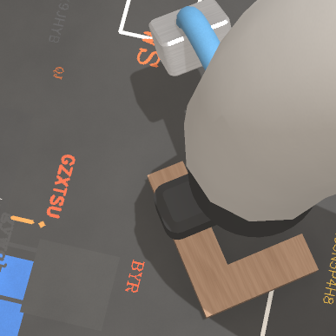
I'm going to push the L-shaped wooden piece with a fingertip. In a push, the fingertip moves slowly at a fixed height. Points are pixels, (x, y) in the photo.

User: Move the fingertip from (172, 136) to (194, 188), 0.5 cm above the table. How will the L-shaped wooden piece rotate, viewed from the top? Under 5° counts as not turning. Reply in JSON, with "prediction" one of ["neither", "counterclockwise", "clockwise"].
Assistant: {"prediction": "neither"}
